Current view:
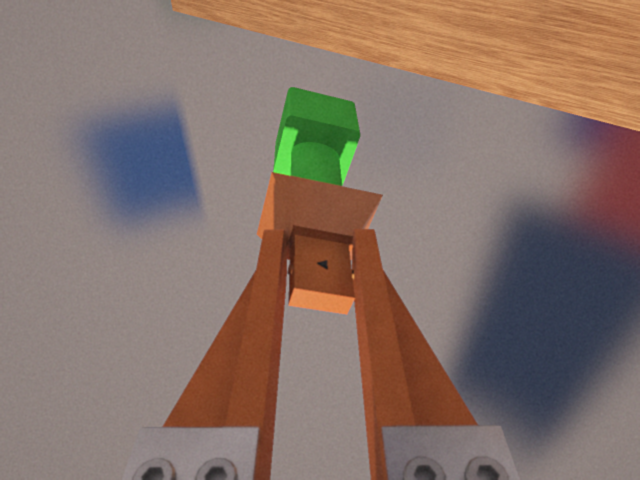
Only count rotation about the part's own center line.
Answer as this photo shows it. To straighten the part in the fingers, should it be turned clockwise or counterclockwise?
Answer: counterclockwise
